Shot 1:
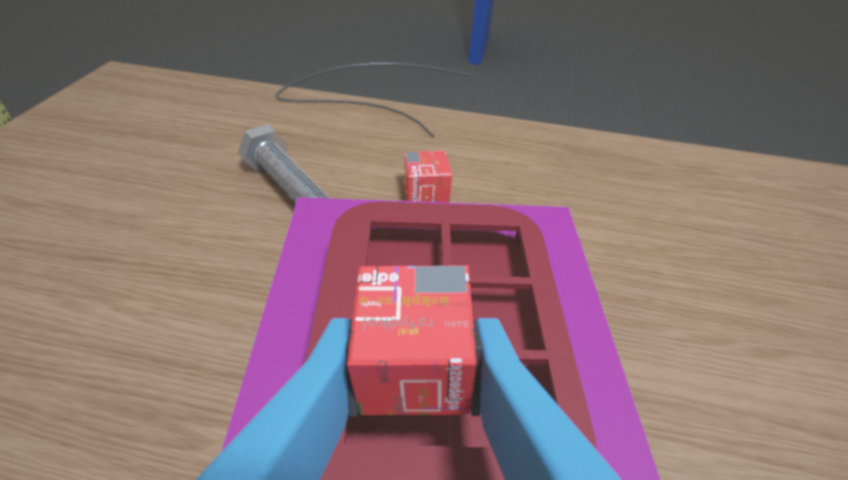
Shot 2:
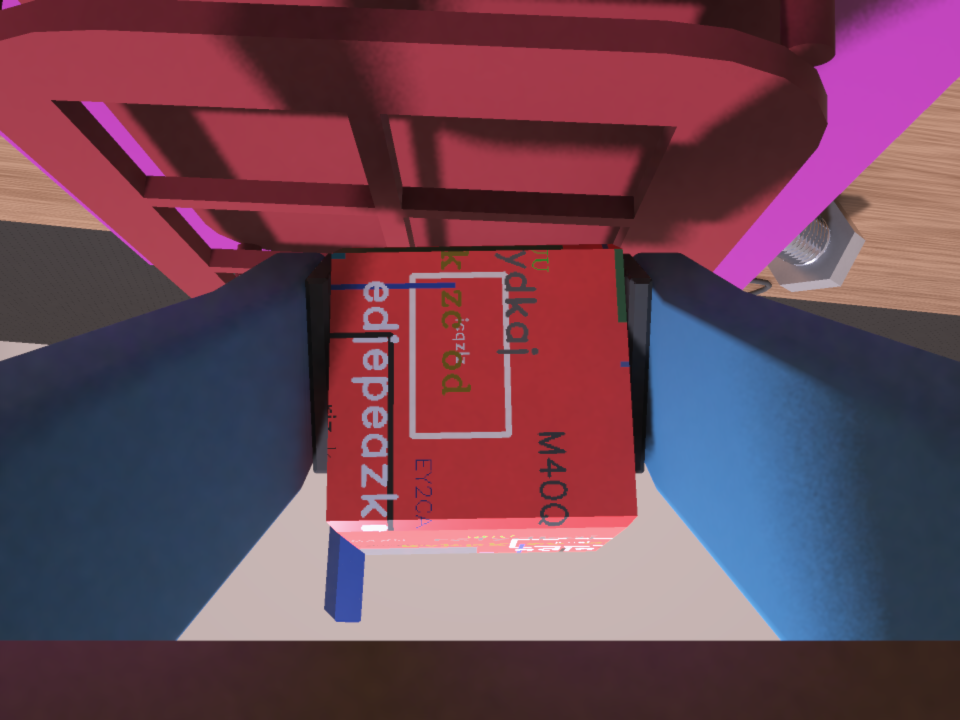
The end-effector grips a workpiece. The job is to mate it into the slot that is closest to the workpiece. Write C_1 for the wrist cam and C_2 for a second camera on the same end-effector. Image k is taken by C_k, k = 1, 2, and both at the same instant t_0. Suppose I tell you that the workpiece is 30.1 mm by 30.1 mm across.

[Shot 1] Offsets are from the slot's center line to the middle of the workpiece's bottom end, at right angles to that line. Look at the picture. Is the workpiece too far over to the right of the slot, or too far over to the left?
right
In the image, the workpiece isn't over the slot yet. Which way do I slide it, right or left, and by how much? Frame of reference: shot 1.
Left, 4.7 mm
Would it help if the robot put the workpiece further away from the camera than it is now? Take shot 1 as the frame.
No
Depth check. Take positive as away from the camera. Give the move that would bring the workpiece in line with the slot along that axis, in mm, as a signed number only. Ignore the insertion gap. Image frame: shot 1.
-2.1
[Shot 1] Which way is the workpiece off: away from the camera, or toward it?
away
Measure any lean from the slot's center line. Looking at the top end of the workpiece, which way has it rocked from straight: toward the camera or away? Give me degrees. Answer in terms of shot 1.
Toward the camera, 5°
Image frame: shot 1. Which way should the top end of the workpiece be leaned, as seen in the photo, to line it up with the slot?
Right
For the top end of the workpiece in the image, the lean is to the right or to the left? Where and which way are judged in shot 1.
left
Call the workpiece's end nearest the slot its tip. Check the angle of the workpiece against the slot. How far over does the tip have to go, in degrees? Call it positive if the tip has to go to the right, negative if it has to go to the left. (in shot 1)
-3°
